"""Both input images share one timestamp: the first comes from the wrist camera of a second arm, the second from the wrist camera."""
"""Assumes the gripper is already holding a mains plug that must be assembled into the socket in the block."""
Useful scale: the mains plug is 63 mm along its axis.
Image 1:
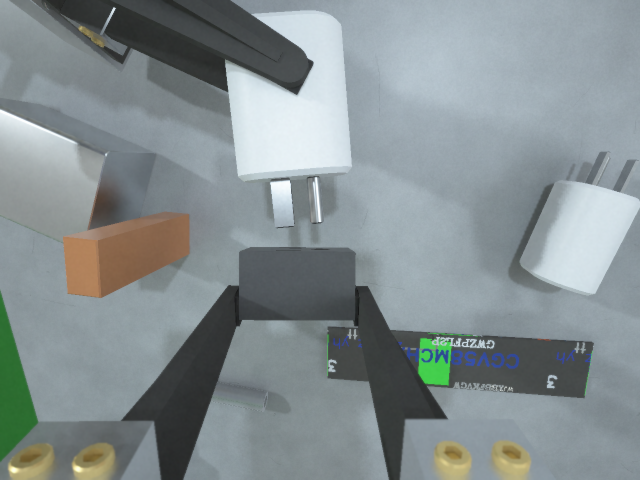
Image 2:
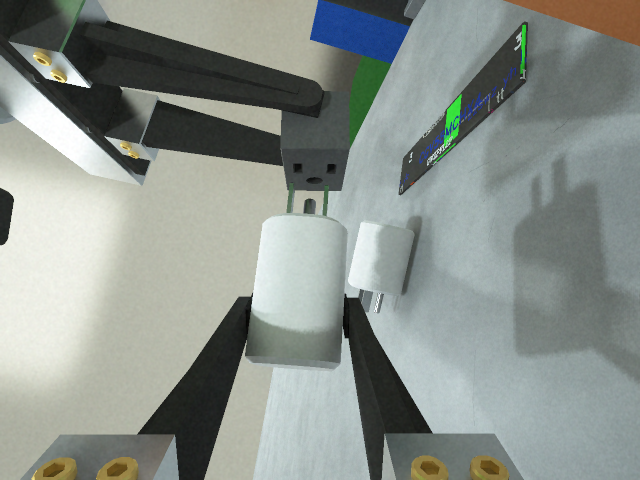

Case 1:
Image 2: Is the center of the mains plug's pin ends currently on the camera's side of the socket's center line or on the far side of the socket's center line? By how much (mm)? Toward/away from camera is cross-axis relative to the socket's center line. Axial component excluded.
1.3 mm to the camera's side
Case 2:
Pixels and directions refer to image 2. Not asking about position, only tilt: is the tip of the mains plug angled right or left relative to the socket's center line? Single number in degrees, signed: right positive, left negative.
4
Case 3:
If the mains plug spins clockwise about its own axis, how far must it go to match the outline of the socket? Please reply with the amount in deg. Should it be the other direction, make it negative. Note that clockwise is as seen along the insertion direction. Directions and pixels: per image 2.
1
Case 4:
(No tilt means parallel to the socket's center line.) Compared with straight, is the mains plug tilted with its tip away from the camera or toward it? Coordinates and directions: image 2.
It's tilted with its tip away from the camera.
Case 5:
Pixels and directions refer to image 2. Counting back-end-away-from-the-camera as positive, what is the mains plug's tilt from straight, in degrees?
-6 degrees
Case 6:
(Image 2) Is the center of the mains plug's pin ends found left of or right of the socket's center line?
Left
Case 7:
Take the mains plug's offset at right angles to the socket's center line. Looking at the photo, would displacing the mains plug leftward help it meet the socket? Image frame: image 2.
No
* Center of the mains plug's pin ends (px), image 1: [300, 224]
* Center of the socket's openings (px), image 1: [304, 249]
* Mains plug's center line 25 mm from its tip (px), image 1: [293, 151]
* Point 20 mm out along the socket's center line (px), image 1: [304, 192]
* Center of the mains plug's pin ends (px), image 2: [309, 193]
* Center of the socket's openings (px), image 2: [314, 174]
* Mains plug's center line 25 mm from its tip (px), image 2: [304, 255]
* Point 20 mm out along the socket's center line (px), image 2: [314, 223]
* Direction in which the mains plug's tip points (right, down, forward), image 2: [0.07, -0.94, 0.34]
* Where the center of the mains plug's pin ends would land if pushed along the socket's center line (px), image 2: [310, 173]
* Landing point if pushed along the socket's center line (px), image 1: [300, 249]
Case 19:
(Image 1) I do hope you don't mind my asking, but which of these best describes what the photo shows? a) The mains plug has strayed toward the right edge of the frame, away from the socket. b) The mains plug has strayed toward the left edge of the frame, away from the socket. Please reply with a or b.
b
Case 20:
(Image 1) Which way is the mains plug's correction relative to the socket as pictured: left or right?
Right
